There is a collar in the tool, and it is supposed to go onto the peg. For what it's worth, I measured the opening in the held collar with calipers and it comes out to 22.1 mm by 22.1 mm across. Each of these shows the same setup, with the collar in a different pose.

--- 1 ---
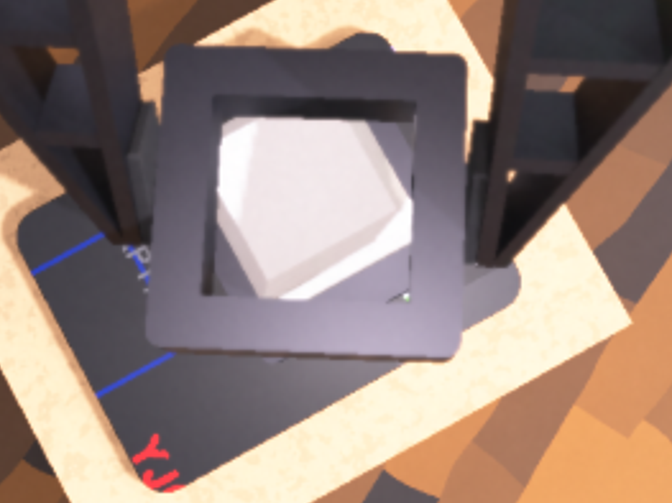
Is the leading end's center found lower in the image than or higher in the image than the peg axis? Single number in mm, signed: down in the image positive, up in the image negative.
4.2

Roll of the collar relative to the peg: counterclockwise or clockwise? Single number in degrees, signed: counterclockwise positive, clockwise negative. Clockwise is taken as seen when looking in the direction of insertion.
-31.0

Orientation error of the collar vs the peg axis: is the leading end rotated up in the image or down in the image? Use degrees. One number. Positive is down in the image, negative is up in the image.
5.3
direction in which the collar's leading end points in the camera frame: [0.02, 0.17, 0.98]

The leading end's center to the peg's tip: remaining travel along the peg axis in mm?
Unclear when looking along the axis: about 0 to 7 mm. A look from the side would help.

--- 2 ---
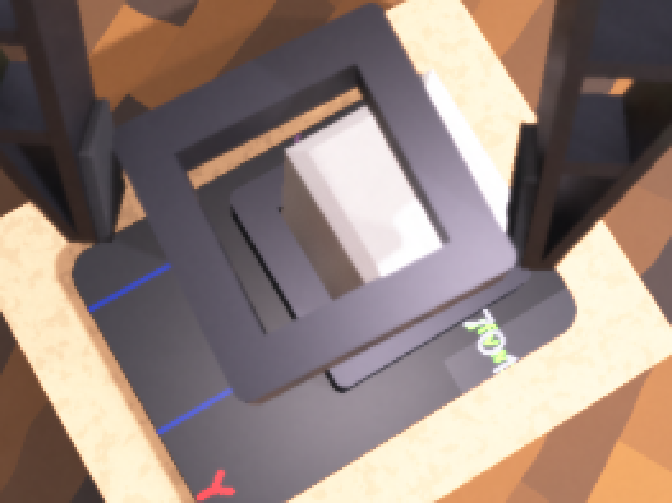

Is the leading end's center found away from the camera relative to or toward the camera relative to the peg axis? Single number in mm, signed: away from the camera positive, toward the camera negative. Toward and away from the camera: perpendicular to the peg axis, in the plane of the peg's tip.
-8.9

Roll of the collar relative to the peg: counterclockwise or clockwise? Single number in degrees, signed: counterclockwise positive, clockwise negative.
-3.7

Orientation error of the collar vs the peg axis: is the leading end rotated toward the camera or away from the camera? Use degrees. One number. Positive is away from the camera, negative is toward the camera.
3.9
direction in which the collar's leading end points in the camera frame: [0.02, 0.17, 0.98]
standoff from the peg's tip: 5.3 mm

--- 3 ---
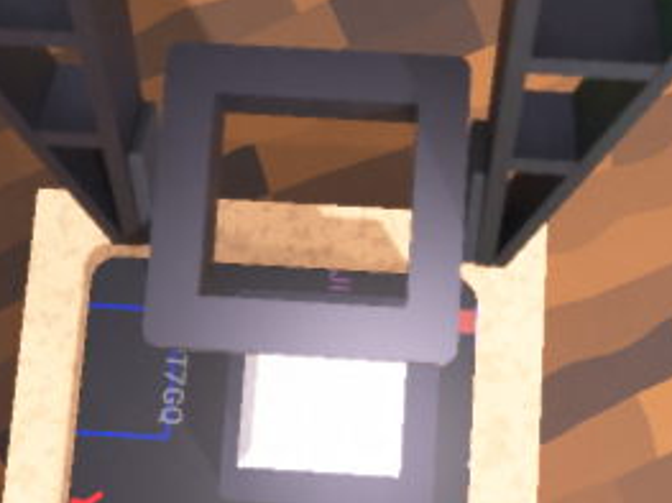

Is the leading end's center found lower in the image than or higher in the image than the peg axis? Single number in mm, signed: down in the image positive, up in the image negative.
-18.8

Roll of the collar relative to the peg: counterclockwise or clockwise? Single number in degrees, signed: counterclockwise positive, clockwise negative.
0.0

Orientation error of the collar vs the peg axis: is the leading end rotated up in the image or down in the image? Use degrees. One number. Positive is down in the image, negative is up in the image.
-2.0
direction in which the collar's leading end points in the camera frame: [0.02, 0.14, 0.99]

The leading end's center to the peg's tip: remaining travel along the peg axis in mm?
Unclear when looking along the axis: about 10 to 27 mm. A look from the side would help.

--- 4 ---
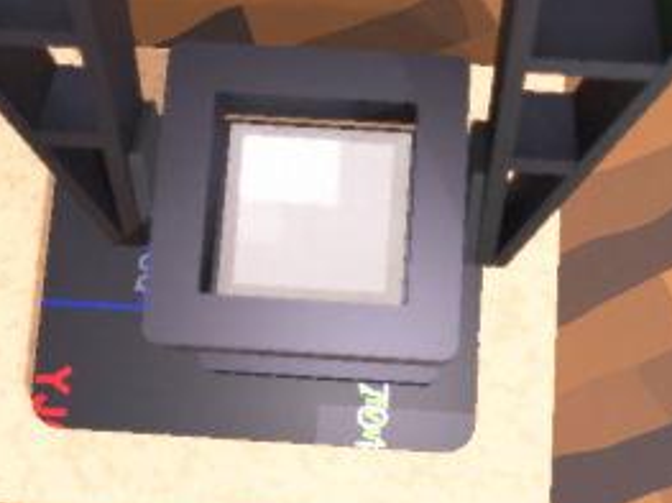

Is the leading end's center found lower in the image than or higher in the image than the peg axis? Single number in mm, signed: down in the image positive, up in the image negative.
0.0

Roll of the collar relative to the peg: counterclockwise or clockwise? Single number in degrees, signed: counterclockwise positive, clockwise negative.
0.0

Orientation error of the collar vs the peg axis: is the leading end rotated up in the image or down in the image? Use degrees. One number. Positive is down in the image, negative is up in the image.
0.0
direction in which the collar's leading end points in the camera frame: [0.02, 0.17, 0.98]

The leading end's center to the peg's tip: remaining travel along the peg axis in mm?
Unclear when looking along the axis: about 0 to 3 mm. A look from the side would help.
